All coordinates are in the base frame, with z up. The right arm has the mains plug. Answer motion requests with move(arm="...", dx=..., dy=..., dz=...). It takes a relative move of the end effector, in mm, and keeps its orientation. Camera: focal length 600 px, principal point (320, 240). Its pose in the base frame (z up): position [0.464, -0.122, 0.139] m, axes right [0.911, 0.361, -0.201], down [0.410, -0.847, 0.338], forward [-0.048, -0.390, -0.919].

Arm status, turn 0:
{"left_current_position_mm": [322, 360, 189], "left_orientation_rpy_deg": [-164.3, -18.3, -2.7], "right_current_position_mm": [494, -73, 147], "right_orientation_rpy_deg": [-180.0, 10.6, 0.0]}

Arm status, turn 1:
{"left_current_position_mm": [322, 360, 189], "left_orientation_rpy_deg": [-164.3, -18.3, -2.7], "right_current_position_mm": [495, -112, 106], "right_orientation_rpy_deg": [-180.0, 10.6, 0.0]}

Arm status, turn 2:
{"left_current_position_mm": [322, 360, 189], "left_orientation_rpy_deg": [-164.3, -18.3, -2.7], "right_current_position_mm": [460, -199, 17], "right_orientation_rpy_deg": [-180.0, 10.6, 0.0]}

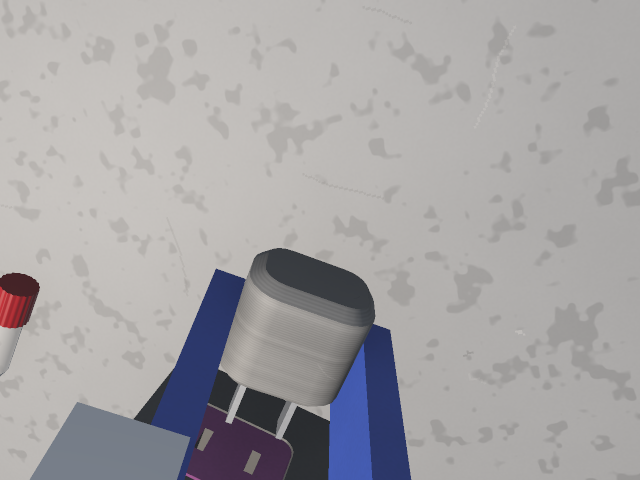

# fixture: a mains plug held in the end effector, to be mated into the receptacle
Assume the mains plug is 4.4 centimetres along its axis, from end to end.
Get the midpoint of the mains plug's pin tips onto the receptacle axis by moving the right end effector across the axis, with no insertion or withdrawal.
move(arm="right", dx=-3, dy=0, dz=8)
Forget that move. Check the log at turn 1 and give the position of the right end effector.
[495, -112, 106]
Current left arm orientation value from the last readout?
[-164.3, -18.3, -2.7]
